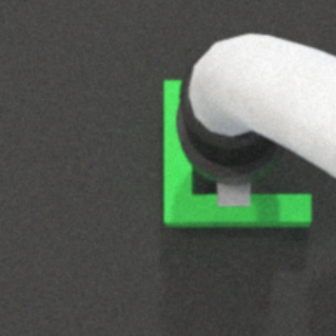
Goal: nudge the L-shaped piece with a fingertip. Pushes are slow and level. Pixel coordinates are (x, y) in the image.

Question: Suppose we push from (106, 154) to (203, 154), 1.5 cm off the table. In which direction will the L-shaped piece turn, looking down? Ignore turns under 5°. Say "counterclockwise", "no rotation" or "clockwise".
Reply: clockwise
